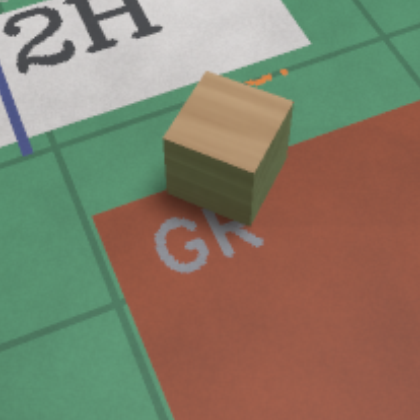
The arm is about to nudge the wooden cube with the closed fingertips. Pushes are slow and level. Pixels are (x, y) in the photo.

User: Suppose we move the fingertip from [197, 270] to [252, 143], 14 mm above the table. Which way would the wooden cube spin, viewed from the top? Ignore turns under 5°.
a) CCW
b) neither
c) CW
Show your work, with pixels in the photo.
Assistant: In the photo, it goes mostly up.
The center of mass is at [228, 149]. Projected to the push's height, it's at [228, 139].
The push's line passes right of the center of mass.
Pushing up, right of the center of mass, turns it counterclockwise.
Answer: a
